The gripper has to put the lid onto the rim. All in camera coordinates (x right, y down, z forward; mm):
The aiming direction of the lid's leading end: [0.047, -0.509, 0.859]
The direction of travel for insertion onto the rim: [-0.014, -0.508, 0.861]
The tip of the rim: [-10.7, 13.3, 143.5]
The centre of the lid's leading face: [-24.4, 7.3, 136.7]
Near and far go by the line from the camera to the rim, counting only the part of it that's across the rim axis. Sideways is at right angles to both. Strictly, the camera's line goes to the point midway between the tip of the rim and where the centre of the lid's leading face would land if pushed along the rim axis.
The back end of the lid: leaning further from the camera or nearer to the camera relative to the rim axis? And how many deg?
further, 0.8 deg
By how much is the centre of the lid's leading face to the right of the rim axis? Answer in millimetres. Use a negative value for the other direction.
-15.2
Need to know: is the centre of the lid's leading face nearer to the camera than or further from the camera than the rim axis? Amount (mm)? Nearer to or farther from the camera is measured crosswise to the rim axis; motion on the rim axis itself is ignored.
nearer, 5.7 mm
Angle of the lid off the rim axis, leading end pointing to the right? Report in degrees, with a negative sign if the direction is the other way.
3.4
